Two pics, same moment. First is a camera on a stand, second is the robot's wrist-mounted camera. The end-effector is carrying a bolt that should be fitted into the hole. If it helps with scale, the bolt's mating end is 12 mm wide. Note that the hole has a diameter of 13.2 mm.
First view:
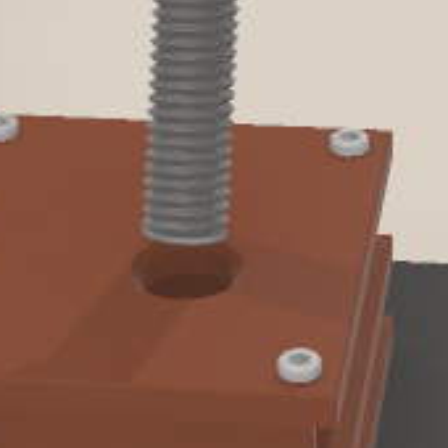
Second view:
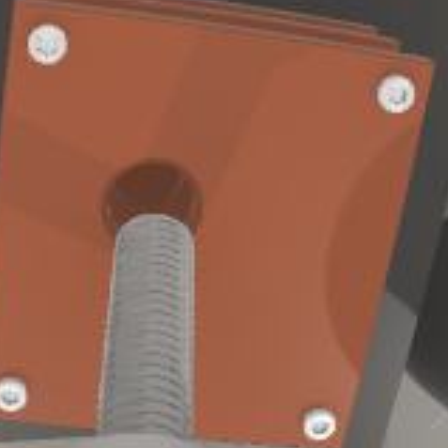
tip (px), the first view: [184, 235]
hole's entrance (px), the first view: [187, 268]
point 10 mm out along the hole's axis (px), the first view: [183, 205]
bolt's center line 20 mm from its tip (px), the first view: [191, 90]
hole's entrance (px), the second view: [151, 206]
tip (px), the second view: [154, 243]
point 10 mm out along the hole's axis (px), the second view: [155, 229]
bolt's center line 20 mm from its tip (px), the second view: [149, 337]
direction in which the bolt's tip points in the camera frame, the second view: [0.03, -0.64, 0.77]
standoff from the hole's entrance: 2.2 mm
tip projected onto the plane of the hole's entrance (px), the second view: [154, 237]
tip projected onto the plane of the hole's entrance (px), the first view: [185, 248]
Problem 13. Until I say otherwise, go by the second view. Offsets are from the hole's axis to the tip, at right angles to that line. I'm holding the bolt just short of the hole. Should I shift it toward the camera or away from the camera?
I should shift it toward the camera.
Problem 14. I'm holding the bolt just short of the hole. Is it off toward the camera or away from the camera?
It's off away from the camera.
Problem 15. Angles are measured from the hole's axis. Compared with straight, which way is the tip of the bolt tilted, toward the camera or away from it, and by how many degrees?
Toward the camera, 17.2°
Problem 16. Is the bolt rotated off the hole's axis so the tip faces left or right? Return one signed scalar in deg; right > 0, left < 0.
7.4
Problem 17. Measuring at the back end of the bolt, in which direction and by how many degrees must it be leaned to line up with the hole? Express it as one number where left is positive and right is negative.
-7.4°
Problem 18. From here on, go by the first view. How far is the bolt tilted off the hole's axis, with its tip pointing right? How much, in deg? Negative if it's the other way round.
-5.7
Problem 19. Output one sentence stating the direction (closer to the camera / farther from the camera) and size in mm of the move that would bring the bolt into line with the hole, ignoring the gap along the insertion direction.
Move it 5.0 mm closer to the camera.
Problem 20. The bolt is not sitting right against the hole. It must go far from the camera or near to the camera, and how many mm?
Near to the camera, by 5.0 mm.
